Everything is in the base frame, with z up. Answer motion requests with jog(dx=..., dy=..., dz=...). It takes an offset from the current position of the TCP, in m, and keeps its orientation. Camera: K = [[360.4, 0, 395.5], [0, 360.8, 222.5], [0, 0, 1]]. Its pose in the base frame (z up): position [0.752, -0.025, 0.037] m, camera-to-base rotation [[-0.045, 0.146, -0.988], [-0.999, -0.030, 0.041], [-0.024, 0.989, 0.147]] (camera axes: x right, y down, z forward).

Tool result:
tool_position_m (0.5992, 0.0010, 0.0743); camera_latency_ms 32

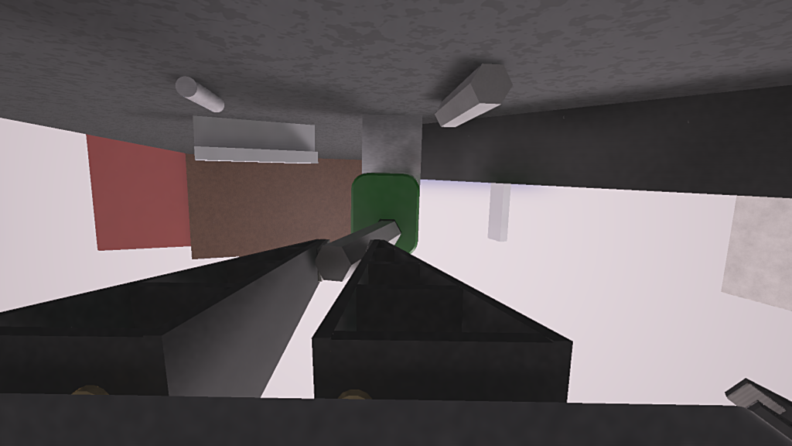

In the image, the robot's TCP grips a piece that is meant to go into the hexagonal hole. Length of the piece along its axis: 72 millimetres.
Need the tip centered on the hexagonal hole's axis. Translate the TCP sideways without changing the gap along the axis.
jog(dx=0.0000, dy=0.0008, dz=-0.0001)
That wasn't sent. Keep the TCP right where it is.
jog(dx=0.0000, dy=0.0000, dz=0.0000)
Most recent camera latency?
32 ms
